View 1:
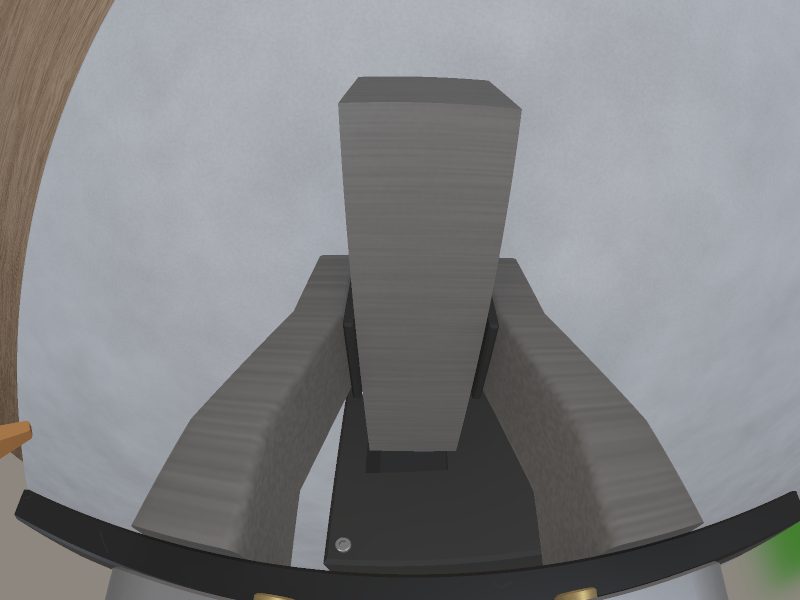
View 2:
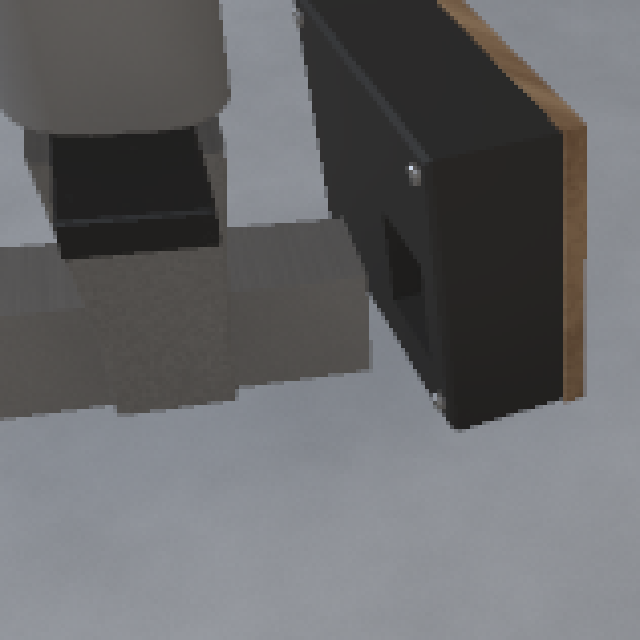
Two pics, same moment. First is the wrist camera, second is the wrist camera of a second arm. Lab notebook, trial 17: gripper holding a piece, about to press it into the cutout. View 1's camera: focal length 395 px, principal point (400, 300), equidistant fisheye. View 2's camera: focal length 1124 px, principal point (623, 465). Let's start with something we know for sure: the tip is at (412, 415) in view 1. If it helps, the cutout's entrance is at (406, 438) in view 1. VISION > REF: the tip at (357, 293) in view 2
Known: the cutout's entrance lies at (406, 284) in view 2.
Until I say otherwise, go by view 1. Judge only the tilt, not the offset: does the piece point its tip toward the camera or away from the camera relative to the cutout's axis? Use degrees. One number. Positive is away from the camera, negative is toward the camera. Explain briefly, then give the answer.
If it were straight, the piece would be seen about 38° from end-on
It's seen about 33° from end-on
Its tail end leans 38 - 33 = 5° toward the camera, so its tip points away from the camera
Answer: 5
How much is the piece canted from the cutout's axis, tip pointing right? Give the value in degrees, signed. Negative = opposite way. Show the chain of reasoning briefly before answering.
Tip at (412, 415)
50 mm back along its center line: (419, 282)
If it were straight, that would be at (393, 270)
The difference has a component of 23.5 px right
At about 4.75 px/mm, that's 23.5 / 4.75 = 4.9 mm
Its tail end leans asin(4.9 / 50) = 6° that way, so its tip points left
Answer: -6
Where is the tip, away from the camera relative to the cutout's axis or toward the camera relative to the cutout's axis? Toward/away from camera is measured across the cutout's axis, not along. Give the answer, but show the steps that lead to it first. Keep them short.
View 1: tip at (412, 415), cutout at (406, 438)
View 2: tip at (357, 293), cutout at (406, 284)
Let g be the gap along the axis, d the offset away from view 1's camera, and s the offset to the right in view 1
s ≈ 2.9 mm
In view 1 it looks 6.5 mm out along the axis: 0.57 g + 0.82 d - 0.02 s = 6.5
In view 2 it looks 10.9 mm out along the axis: 0.97 g + 0.11 d + 0.2 s = 10.9
Solving: g = 10.6 mm, d = 0.7 mm
Answer: away
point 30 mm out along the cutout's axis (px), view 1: (395, 374)
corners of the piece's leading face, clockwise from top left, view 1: (374, 382), (450, 383), (456, 450), (369, 450)
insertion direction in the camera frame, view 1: [0.10, 0.81, 0.58]
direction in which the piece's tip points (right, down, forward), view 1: [-0.01, 0.76, 0.65]
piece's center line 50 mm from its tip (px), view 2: (112, 321)
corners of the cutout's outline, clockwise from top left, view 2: (381, 208), (421, 267), (431, 360), (393, 300)
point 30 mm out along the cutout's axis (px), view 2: (271, 319)
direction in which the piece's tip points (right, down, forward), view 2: [0.92, -0.17, 0.34]
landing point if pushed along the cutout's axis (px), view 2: (402, 282)
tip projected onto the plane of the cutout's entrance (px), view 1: (415, 435)
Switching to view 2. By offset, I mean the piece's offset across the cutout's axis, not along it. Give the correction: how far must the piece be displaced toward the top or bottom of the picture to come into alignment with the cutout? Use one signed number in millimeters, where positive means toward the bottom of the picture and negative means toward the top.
+0.8 mm
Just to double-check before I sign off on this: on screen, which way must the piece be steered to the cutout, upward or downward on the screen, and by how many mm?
Downward, 0.8 mm
